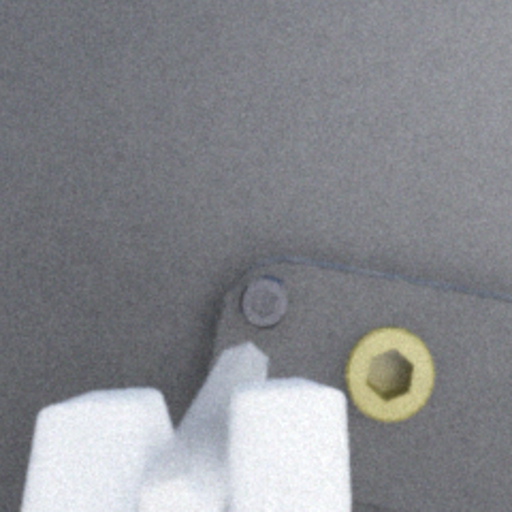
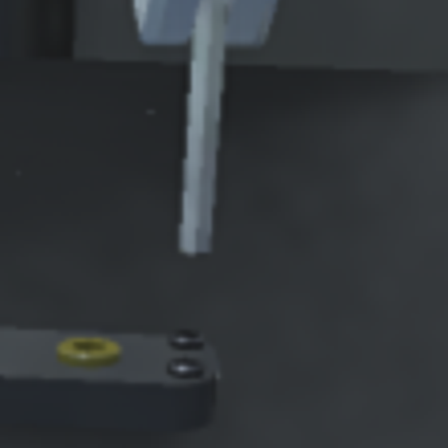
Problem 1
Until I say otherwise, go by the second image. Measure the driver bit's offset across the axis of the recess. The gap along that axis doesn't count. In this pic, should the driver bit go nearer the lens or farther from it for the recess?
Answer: Farther

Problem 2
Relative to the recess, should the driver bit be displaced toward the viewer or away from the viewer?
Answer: Away from the viewer

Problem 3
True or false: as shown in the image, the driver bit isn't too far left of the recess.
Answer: True
